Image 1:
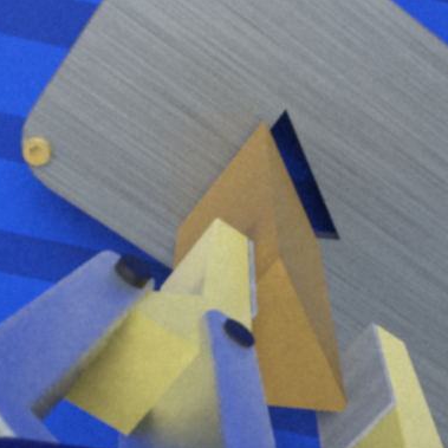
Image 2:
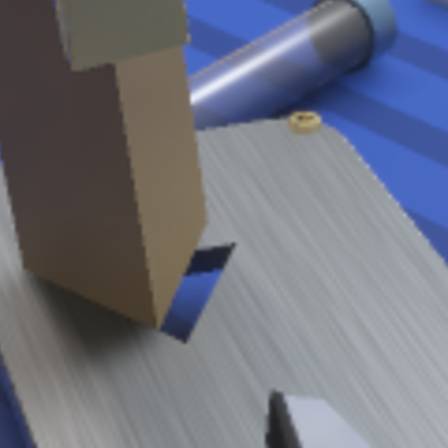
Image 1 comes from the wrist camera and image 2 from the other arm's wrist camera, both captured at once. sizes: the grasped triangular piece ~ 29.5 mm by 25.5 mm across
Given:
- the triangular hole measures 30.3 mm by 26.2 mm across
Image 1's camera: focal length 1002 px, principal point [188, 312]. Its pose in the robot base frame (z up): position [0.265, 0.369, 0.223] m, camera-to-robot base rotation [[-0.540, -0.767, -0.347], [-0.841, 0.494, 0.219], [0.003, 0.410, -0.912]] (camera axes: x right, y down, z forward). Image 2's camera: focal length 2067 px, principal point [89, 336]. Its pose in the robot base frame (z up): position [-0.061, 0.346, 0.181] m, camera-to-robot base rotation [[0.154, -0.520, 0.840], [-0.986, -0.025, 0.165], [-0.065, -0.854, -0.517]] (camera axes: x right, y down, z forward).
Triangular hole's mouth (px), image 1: [274, 193]
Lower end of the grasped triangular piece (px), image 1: [253, 199]
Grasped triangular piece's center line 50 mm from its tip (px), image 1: [261, 324]
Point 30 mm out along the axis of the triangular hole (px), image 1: [288, 244]
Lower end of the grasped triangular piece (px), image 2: [129, 272]
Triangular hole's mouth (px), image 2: [155, 285]
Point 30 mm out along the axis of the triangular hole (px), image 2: [145, 102]
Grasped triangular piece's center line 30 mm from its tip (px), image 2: [99, 95]
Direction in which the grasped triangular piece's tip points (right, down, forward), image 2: [0.15, 0.82, 0.55]
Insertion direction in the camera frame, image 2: [0.07, 0.85, 0.52]
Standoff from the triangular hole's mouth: 1.4 mm
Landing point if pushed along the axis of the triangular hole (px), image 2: [130, 280]
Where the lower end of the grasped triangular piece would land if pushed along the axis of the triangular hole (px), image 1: [252, 197]
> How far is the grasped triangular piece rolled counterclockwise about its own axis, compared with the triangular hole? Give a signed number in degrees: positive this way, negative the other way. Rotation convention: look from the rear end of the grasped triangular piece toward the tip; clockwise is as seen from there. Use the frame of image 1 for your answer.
0
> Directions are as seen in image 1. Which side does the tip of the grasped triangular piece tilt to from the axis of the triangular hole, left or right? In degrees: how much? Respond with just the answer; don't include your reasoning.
Right, 3°
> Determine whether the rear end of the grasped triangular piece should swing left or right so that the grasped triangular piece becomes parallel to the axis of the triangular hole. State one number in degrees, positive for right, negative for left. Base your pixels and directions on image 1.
3
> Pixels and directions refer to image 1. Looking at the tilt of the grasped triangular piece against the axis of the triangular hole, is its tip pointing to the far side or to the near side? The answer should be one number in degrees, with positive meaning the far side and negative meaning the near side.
-5
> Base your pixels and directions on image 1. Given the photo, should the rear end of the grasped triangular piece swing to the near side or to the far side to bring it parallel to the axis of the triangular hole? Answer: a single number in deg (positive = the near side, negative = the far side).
5
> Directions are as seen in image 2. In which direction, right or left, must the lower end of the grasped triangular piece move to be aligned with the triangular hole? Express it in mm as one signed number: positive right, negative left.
3.8
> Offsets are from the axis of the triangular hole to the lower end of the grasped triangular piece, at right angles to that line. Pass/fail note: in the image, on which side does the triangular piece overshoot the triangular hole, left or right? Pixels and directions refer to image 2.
Left
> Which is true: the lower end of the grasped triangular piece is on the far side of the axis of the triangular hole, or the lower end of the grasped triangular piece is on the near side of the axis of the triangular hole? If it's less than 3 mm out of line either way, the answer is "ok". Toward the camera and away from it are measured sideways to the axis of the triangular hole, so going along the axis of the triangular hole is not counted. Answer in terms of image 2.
ok
